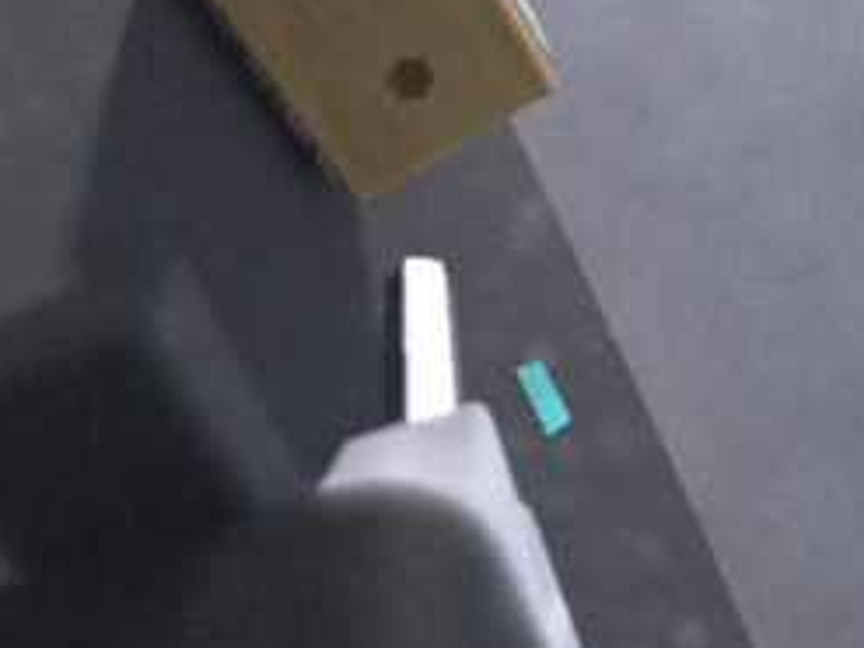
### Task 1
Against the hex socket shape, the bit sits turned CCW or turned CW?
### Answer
CW
